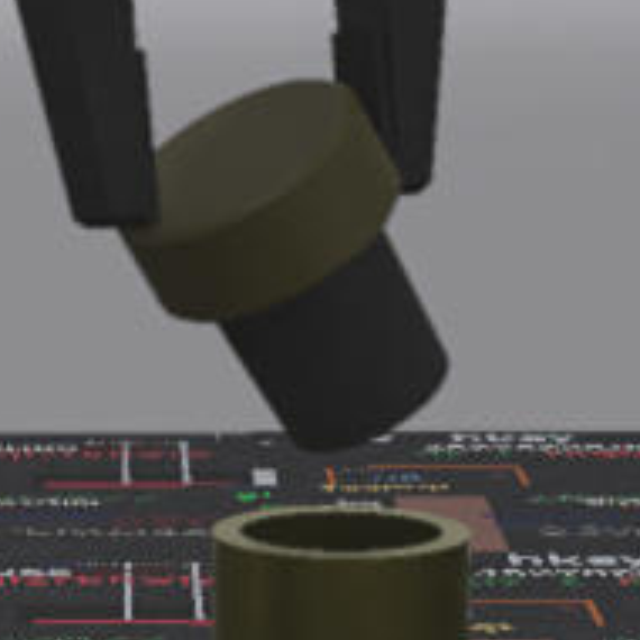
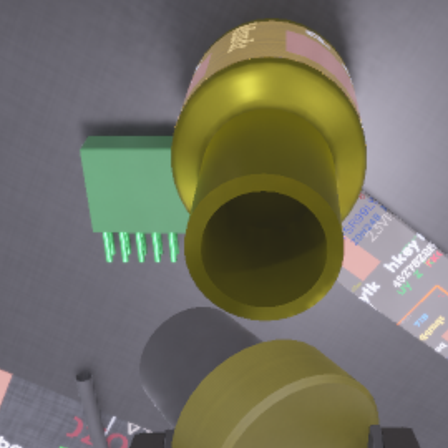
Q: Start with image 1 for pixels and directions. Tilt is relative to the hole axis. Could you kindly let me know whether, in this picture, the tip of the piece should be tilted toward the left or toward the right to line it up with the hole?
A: The tip should be tilted toward the left.
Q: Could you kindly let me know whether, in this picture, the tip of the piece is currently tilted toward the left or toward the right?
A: The tip is tilted toward the right.
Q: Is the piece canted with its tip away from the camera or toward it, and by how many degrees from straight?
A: Tip away from the camera, 20°
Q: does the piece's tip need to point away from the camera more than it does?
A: no
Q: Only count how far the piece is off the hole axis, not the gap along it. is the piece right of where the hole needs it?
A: yes
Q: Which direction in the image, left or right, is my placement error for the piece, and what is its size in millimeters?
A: Right, 3 mm
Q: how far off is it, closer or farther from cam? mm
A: farther, 21 mm
